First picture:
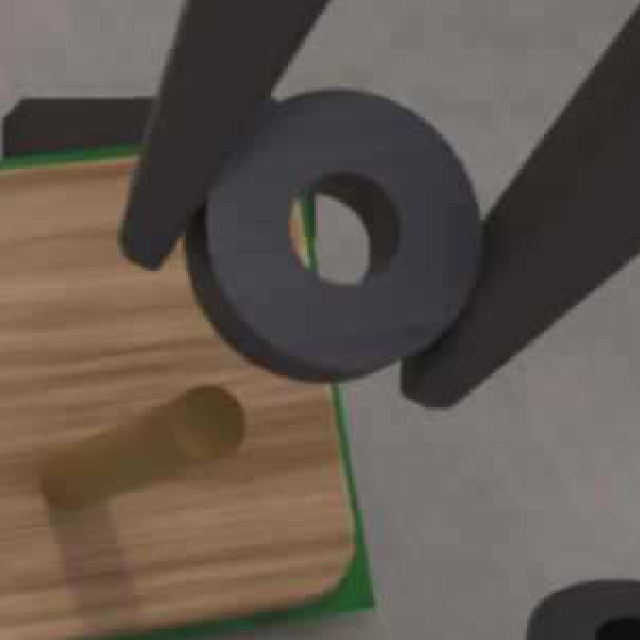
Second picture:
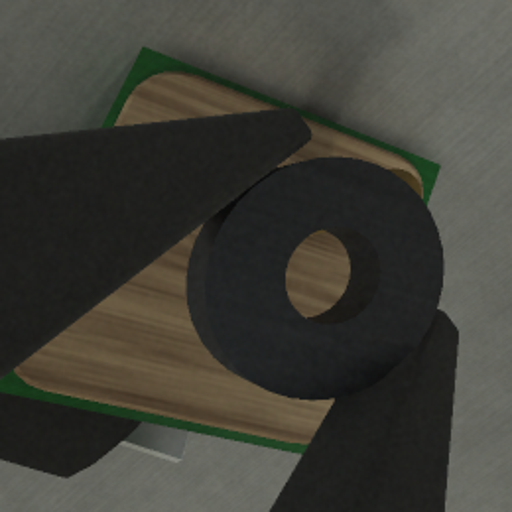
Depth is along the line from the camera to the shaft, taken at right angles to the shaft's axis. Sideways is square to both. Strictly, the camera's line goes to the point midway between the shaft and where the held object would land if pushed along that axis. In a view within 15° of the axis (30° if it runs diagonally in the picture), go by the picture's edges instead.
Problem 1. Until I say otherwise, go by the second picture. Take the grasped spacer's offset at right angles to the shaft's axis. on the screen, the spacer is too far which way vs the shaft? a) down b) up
a

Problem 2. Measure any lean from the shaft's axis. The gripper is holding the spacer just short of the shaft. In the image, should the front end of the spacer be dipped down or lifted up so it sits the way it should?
down

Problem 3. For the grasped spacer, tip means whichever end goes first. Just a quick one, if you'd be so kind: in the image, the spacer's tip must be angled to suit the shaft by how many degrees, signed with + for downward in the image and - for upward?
+2°

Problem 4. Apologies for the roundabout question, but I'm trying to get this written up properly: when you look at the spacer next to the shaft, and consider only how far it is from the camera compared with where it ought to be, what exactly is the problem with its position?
It's too close to the camera

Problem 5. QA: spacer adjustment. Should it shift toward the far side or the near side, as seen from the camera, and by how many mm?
Far side, 13.6 mm

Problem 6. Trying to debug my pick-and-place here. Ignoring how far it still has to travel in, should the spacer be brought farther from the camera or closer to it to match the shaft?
Farther

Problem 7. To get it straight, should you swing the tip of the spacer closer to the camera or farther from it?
farther

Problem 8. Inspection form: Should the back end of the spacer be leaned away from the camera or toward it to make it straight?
The back end should be leaned 3° toward the camera.

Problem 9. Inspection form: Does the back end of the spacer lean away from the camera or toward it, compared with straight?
The back end leans 3° away from the camera.
